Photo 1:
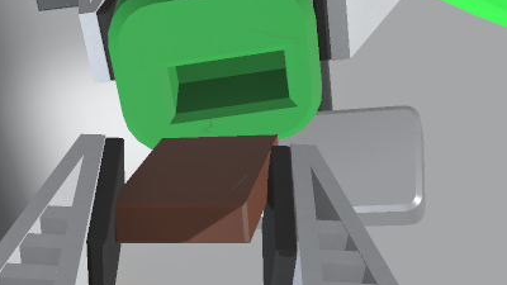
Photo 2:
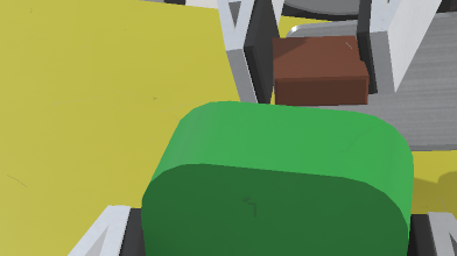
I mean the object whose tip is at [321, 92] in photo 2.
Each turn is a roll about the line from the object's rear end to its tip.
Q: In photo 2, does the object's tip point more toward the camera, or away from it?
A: Toward

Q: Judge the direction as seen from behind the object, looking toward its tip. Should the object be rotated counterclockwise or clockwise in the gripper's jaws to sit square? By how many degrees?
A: 9° clockwise
